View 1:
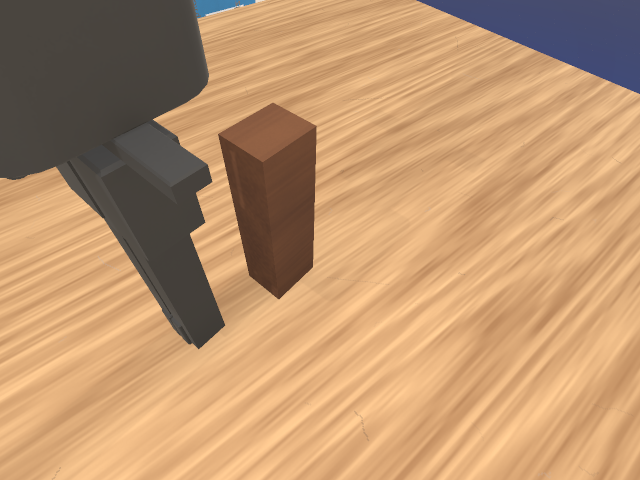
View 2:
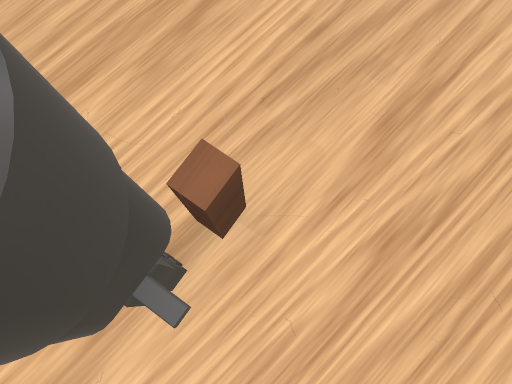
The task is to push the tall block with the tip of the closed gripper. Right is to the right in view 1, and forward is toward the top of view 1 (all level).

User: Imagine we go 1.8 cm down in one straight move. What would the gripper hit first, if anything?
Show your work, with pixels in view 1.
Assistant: Path of the gripper's tip: (197, 323) to (204, 337)
Height above the table: 0.9 cm to -0.9 cm
After 1.0 cm, a finger hits the table at (194, 351).
Answer: The table
